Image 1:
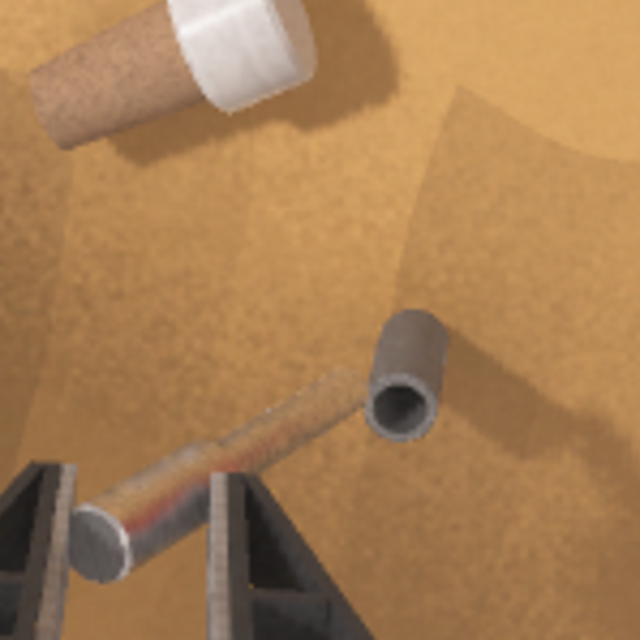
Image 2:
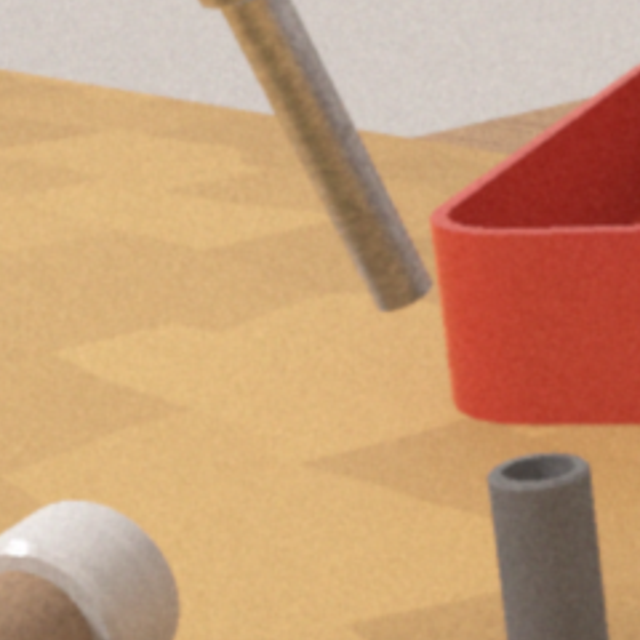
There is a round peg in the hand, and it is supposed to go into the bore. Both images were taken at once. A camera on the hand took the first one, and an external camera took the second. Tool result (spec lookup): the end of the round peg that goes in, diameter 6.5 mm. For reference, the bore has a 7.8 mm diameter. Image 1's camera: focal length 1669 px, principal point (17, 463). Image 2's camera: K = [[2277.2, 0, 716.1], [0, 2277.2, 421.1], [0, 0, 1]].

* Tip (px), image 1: (346, 390)
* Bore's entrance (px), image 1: (399, 409)
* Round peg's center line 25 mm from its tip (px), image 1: (252, 448)
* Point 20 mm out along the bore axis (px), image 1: (388, 466)
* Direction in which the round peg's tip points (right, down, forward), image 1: [0.60, -0.32, 0.73]
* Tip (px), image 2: (403, 293)
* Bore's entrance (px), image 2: (538, 468)
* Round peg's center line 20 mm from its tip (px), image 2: (318, 127)
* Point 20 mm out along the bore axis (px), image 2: (516, 282)
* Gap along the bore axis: 19.3 mm
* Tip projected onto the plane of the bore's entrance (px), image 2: (427, 471)
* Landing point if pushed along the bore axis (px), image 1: (360, 339)
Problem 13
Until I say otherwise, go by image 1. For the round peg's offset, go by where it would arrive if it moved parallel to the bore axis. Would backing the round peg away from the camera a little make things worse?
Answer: No
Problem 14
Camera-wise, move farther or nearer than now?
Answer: Farther
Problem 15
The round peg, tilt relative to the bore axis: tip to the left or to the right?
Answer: Right
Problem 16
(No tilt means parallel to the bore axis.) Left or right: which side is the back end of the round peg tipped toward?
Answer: Left
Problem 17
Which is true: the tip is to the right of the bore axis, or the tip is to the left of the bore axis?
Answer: Left
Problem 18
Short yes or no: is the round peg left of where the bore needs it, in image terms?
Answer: Yes
